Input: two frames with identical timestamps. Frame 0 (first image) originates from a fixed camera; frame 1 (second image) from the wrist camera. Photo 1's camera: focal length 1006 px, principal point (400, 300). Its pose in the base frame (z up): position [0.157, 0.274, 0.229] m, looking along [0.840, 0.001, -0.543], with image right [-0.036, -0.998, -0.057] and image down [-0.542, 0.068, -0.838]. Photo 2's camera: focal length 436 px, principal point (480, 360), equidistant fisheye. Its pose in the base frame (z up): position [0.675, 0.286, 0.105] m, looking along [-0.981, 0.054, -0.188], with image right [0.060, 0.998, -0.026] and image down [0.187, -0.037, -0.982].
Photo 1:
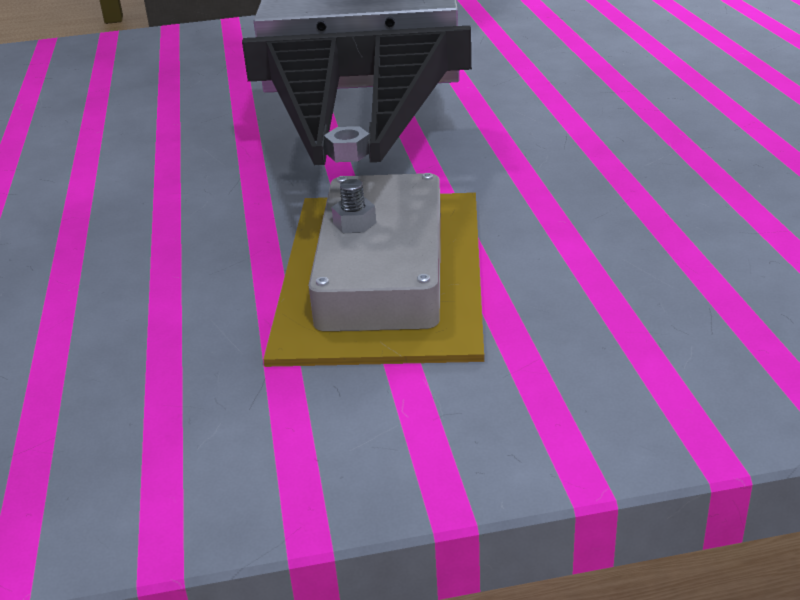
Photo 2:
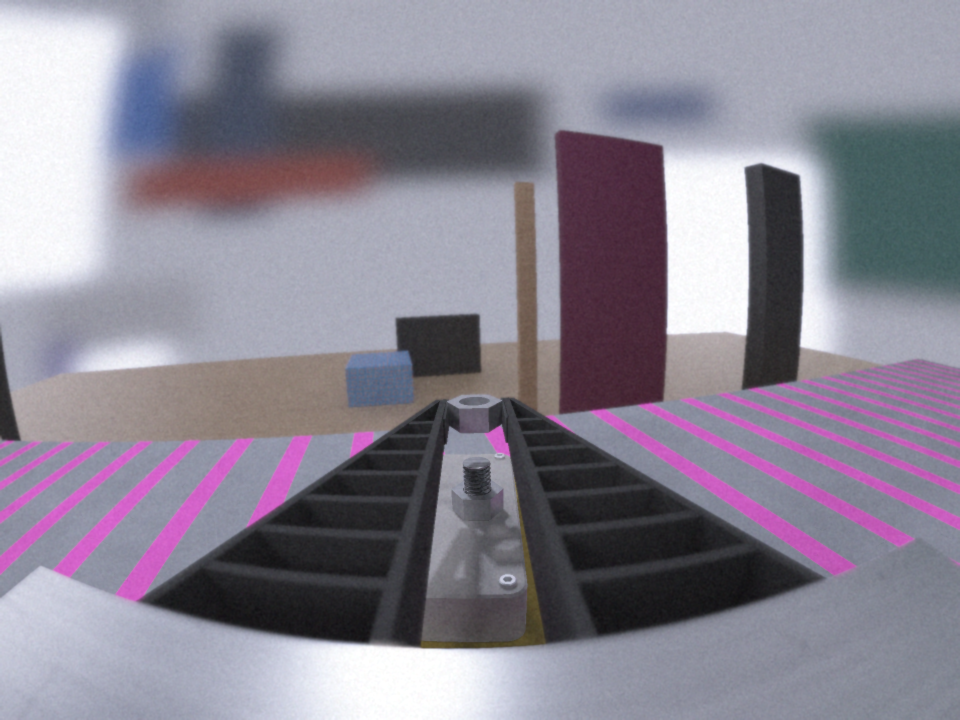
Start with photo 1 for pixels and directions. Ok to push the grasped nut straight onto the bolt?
Yes. It's lined up and straight, so slide it straight on.
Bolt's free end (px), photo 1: (351, 183)
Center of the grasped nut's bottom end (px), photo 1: (348, 153)
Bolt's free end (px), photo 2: (476, 461)
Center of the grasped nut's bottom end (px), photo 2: (475, 425)
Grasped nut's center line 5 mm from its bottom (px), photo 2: (474, 411)
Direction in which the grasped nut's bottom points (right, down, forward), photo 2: [0.03, 0.98, 0.19]
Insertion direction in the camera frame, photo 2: [0.03, 0.98, 0.19]
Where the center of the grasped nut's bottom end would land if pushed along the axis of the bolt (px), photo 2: (476, 461)
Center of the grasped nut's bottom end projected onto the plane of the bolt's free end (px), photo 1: (351, 183)

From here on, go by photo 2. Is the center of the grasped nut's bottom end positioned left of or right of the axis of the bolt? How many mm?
0.0 mm
